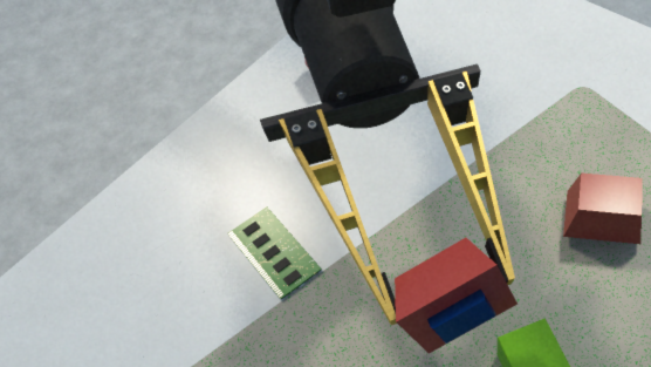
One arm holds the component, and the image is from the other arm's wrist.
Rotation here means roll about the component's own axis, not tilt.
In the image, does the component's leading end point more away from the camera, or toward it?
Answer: toward

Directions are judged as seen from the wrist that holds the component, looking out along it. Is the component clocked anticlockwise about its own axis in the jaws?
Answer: no

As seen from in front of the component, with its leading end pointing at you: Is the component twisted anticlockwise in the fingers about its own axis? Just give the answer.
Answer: yes
